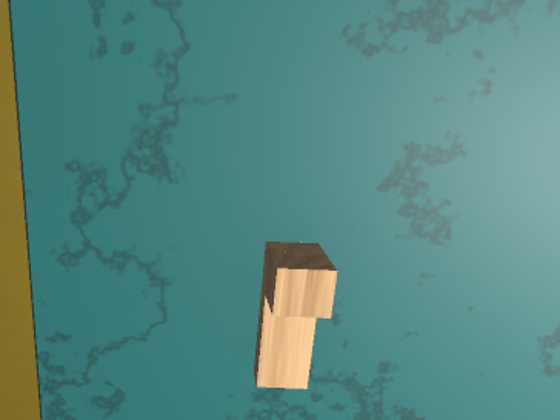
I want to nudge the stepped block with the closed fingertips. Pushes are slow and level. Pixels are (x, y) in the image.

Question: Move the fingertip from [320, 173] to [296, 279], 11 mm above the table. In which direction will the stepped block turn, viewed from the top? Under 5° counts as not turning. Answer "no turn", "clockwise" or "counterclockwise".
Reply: no turn
